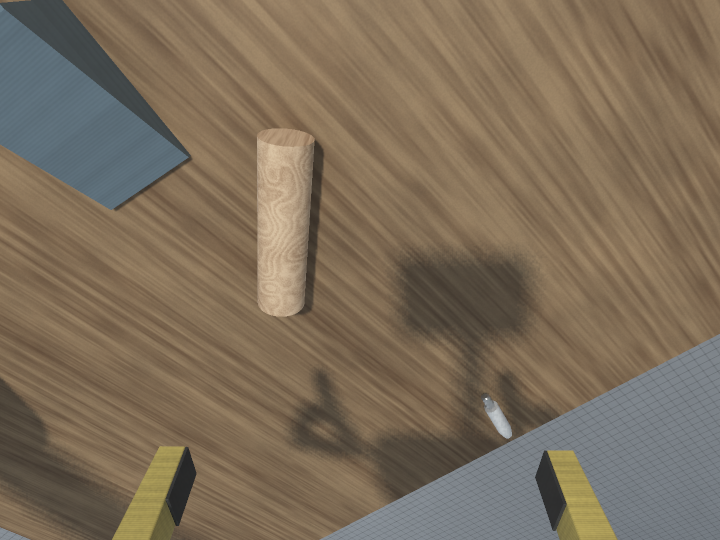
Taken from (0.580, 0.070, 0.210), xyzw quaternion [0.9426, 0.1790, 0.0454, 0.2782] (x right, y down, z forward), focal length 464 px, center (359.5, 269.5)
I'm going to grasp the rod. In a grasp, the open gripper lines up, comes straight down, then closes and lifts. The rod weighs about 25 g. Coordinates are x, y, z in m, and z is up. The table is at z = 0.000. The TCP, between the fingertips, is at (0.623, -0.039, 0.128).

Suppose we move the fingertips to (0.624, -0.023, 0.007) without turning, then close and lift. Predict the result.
A finger hits the rod on the way in.

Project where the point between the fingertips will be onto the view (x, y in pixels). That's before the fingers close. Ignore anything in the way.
(379, 222)

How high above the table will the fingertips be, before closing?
0.007 m

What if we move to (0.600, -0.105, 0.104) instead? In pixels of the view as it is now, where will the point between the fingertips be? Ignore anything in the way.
(248, 489)
